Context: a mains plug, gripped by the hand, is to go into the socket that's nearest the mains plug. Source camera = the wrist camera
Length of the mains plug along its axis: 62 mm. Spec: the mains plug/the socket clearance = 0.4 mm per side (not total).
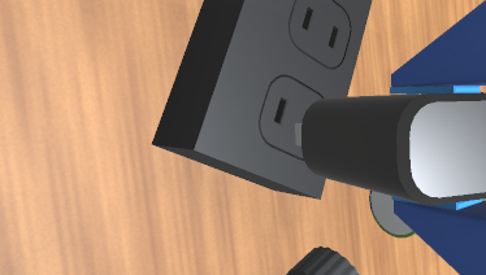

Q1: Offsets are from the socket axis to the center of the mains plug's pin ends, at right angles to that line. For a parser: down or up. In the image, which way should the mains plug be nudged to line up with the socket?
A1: up

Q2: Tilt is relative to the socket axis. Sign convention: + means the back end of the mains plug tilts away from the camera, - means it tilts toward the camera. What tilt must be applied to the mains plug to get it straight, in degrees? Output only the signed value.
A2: +20

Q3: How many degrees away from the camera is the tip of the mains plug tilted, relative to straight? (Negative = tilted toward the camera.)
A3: 20°

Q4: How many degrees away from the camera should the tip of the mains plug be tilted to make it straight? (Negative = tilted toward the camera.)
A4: -20°

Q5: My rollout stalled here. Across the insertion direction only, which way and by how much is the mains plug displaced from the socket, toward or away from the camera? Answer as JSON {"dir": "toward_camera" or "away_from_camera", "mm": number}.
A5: {"dir": "away_from_camera", "mm": 5}

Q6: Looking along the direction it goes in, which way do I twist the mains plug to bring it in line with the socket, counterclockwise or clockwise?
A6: Twist it 23° clockwise.

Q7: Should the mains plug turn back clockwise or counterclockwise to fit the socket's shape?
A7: clockwise
